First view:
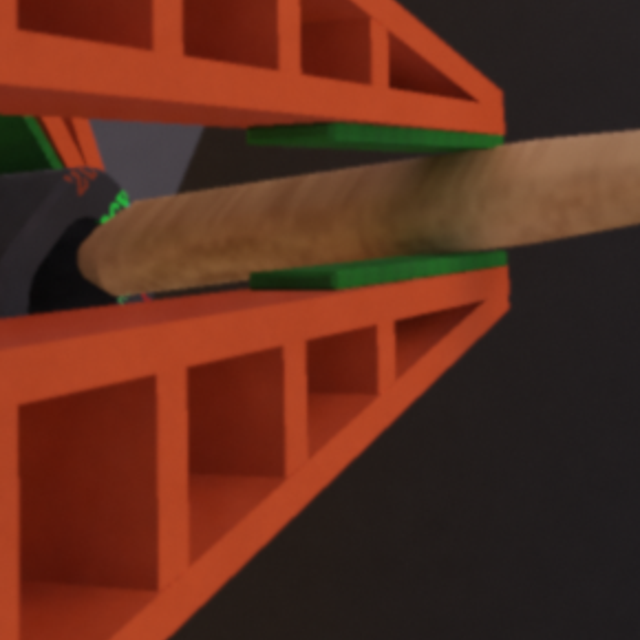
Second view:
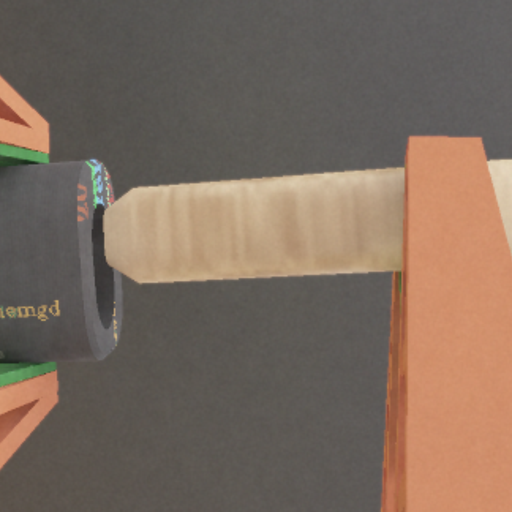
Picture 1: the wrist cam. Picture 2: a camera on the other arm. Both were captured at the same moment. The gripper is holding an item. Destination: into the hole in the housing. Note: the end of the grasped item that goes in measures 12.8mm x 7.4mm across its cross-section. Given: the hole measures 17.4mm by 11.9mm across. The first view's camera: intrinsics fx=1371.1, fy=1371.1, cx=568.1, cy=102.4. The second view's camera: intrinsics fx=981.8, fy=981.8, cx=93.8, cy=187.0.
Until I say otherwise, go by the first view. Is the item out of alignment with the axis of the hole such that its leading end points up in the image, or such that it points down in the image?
down

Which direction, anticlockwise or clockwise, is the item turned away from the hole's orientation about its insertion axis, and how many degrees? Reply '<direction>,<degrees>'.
clockwise,8

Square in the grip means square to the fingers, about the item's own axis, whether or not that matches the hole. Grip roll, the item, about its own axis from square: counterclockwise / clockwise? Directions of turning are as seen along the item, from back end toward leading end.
counterclockwise

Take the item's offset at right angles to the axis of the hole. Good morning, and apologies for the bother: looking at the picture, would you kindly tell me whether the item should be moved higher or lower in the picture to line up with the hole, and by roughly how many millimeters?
Lower, by 3.7 mm

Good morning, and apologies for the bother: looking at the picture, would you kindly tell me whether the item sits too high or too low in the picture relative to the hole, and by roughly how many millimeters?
Too high, by 3.7 mm

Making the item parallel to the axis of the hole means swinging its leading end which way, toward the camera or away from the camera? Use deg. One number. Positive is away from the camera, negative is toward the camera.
-1

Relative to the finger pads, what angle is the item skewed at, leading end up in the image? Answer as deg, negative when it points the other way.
-6

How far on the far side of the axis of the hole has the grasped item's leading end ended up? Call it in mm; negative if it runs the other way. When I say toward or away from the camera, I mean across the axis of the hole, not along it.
2.2

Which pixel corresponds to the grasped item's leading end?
[99, 251]

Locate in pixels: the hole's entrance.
[77, 288]

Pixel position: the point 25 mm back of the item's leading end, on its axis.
[302, 223]

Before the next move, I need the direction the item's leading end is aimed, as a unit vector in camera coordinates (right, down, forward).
[-0.94, 0.15, 0.30]

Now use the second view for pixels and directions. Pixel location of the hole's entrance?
[103, 265]

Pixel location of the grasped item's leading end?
[108, 237]

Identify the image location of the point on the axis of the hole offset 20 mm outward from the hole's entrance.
[250, 258]

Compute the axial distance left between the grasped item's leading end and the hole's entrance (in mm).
1.3 mm

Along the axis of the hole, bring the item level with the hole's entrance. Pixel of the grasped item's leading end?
[98, 237]

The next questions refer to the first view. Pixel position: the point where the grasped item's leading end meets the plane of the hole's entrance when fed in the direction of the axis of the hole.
[88, 252]

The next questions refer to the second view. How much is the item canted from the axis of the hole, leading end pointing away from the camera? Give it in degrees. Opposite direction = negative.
3

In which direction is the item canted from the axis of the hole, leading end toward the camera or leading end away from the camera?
away

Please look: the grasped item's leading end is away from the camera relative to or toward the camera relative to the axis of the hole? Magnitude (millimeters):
toward, 2.0 mm

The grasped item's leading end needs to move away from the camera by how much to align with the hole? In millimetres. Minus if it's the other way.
2.0
